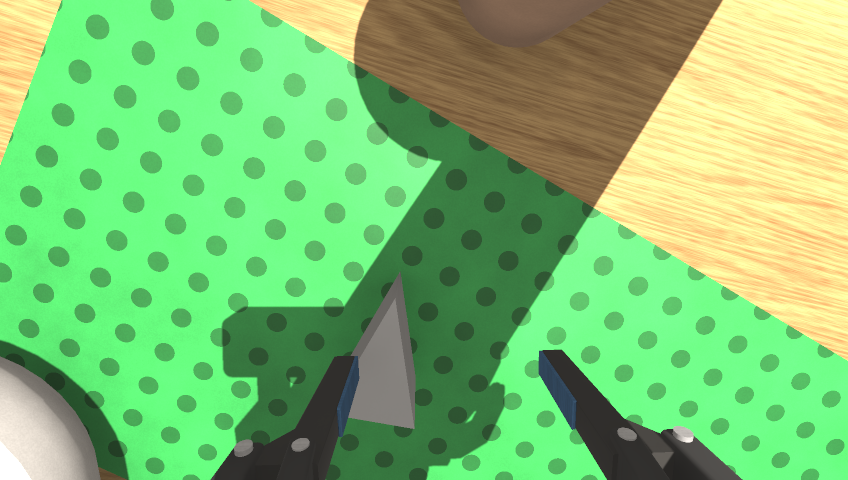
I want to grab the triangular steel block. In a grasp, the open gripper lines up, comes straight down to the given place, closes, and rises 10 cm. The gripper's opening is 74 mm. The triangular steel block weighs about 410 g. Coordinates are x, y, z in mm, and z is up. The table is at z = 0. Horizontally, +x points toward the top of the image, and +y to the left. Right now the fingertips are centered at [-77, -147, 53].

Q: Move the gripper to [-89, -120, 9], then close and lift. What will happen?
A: It's held firmly, and lifts cleanly.

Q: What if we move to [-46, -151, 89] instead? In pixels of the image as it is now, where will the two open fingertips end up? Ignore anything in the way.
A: [351, 333] and [595, 326]

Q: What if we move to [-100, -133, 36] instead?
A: [336, 394] and [494, 389]

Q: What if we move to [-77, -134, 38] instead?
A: [336, 350] and [500, 345]

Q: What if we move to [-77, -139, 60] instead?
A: [337, 375] and [524, 370]
